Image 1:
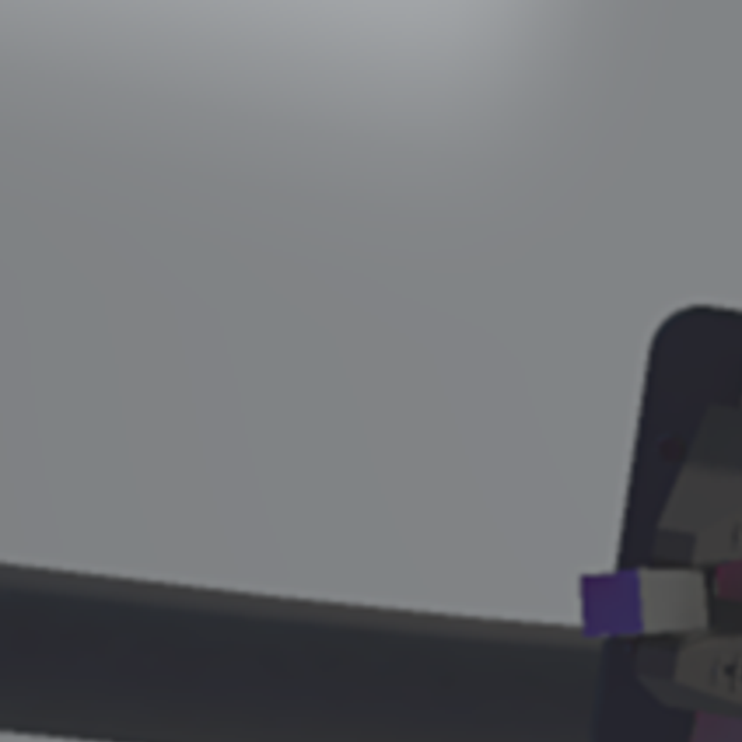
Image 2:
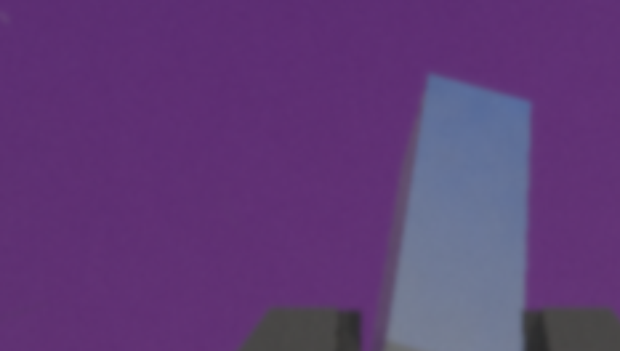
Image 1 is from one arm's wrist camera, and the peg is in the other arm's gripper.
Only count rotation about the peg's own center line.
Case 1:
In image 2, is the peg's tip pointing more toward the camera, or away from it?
Away
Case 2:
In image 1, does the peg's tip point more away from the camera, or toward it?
Toward
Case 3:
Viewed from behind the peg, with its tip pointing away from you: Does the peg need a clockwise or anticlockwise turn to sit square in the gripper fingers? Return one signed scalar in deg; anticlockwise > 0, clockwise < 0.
15
